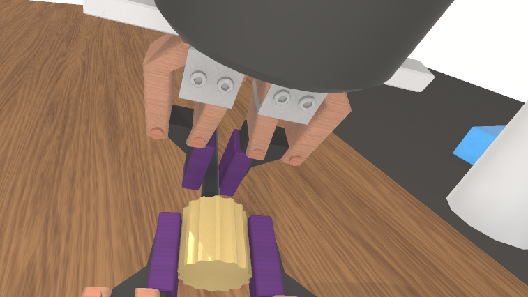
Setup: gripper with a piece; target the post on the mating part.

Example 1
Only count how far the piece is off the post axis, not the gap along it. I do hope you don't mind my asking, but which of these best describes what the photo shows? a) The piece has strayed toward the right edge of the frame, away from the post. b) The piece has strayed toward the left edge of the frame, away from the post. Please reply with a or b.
a

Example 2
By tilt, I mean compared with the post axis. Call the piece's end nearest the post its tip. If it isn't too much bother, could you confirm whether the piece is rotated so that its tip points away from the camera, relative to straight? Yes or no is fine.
No

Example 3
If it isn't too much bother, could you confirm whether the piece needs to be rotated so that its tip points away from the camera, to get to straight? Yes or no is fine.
Yes
